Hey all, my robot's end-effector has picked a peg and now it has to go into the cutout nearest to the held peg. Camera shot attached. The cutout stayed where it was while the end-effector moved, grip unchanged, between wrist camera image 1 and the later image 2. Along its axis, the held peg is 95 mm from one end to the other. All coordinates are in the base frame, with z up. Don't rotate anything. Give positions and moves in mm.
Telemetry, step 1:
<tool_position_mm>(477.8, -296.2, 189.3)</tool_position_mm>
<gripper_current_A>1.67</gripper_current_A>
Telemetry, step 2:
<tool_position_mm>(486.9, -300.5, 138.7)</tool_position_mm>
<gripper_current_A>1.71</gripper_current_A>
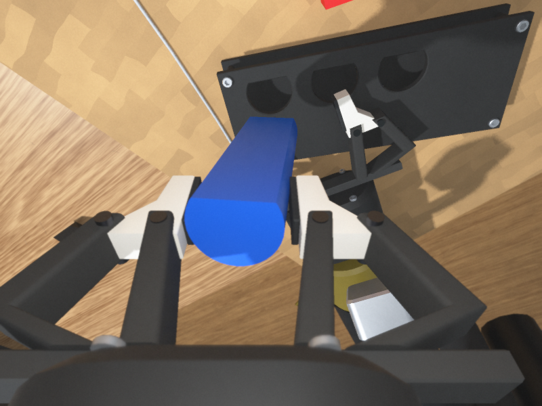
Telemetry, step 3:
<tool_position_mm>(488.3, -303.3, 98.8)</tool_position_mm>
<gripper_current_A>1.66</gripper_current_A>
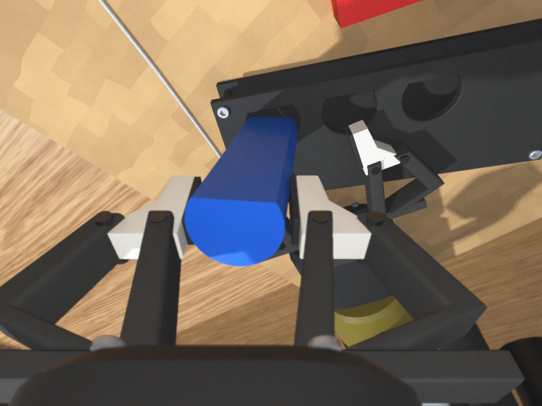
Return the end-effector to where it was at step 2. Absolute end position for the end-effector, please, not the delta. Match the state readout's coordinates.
(486.9, -300.5, 138.7)
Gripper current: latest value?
1.66 A
